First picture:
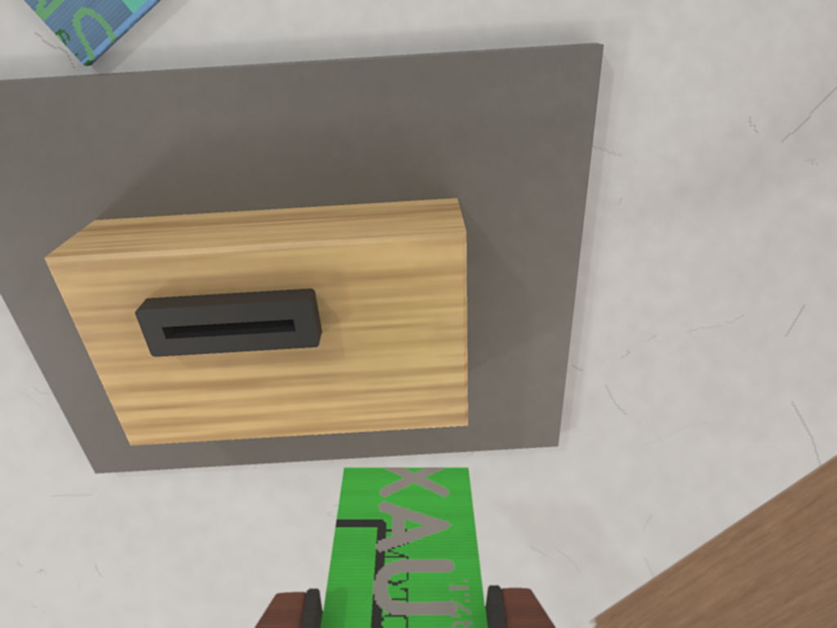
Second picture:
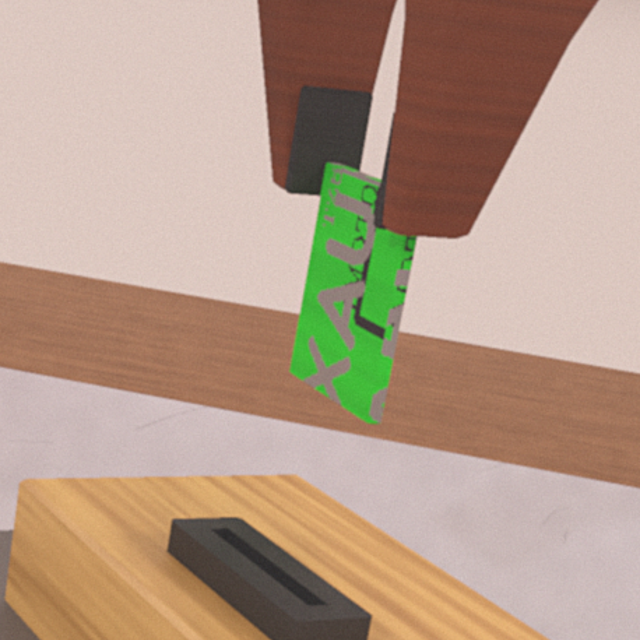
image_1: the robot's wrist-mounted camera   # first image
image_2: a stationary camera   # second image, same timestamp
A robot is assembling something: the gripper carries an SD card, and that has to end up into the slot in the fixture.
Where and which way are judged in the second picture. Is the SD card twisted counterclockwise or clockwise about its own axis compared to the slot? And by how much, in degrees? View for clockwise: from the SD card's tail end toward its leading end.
4° clockwise

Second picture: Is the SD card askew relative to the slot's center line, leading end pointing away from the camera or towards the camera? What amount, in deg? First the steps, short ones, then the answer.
If it were straight, the SD card would be seen about 76° from end-on
It's seen about 75° from end-on
Its tail end leans 76 - 75 = 1° towards the camera, so its leading end points away from the camera
Answer: 1° away

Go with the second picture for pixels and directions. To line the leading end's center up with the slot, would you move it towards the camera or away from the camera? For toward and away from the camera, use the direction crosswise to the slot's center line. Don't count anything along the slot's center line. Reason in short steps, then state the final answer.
The second picture: leading end at (332, 397), slot at (266, 564)
The first picture: leading end at (406, 470), slot at (229, 329)
Let g be the gap along the axis, d the offset away from the second picture's camera, and s the offset to the right in the second picture
s ≈ 4.9 mm
In the second picture it looks 25.5 mm out along the axis: 0.94 g + 0.34 d = 25.5
In the first picture it looks 41.2 mm across the axis (right is positive): 1.0 d + 0.01 s = 41.2
Solving: g = 12.2 mm, d = 41.2 mm
Answer: towards

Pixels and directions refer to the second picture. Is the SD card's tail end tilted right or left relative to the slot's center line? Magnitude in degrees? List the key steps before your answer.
Leading end at (332, 397)
30 mm back along its center line: (371, 192)
If it were straight, that would be at (369, 191)
The difference has a component of 1.6 px right
At about 7.28 px/mm, that's 1.6 / 7.28 = 0.2 mm
Its tail end leans asin(0.2 / 30) = 0° that way
Answer: 0°

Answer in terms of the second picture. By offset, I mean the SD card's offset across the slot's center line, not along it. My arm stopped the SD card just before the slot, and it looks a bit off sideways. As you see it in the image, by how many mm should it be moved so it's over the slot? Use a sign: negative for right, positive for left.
+4.9 mm

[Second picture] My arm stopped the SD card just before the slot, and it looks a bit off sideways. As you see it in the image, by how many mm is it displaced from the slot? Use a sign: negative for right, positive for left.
-4.9 mm
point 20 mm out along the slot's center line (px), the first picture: (193, 399)
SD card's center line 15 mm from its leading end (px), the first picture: (405, 538)
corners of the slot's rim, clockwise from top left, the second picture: (209, 528), (228, 528), (328, 604), (308, 605)
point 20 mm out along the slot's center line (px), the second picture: (292, 409)
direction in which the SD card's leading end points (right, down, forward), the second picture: [-0.13, 0.95, 0.30]
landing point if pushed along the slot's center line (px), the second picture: (318, 476)
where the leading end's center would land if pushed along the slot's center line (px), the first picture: (405, 426)

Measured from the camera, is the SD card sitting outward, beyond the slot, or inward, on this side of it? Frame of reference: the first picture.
Outward

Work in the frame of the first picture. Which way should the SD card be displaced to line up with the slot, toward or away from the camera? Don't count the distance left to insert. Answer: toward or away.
toward
